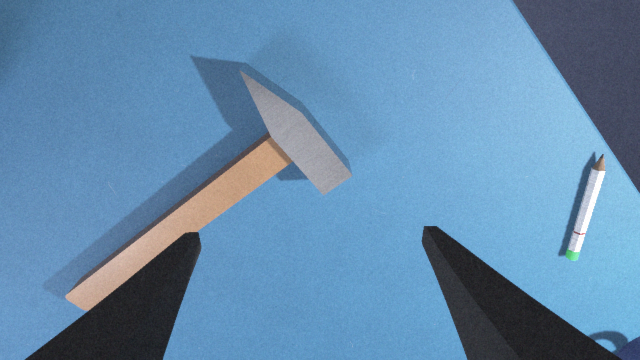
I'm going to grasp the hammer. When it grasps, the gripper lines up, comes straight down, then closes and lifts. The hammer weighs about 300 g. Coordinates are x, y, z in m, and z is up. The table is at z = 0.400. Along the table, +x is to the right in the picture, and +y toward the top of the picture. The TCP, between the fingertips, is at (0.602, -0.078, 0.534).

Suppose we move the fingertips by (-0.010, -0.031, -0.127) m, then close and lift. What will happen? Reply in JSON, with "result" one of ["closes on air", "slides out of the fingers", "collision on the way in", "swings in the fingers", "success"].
{"result": "collision on the way in"}

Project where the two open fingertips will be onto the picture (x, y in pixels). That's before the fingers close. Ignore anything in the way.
(249, 155) and (340, 153)

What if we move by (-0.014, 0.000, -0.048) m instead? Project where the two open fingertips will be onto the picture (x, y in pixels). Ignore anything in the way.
(198, 162) and (349, 159)

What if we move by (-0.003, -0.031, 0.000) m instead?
(206, 324) and (398, 318)

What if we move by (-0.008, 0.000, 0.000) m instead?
(169, 239) and (393, 234)
